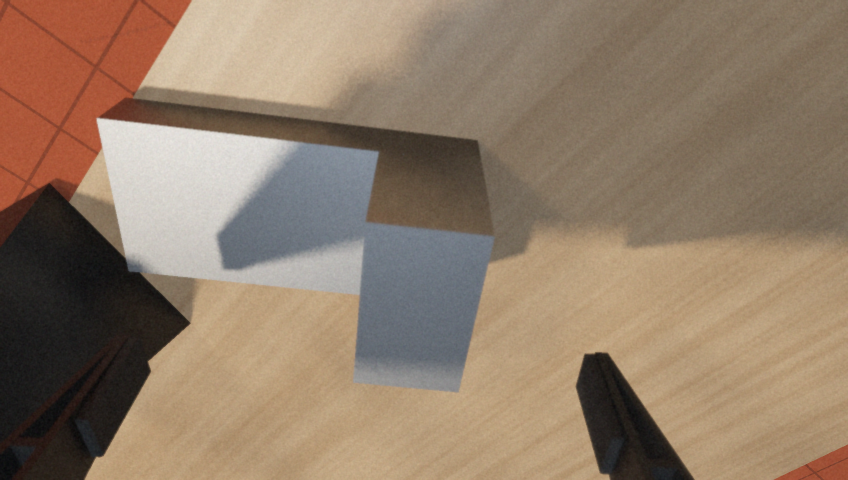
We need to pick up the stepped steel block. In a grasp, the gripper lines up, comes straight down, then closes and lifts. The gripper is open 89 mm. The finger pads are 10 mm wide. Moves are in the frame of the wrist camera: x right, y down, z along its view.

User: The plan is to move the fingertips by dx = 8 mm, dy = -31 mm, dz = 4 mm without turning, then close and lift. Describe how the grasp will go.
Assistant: It's held firmly, and lifts cleanly.

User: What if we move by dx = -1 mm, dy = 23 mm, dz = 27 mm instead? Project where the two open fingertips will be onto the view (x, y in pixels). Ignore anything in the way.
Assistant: [197, 421] and [547, 433]

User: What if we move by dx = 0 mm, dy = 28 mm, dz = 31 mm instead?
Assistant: [205, 436] and [546, 448]
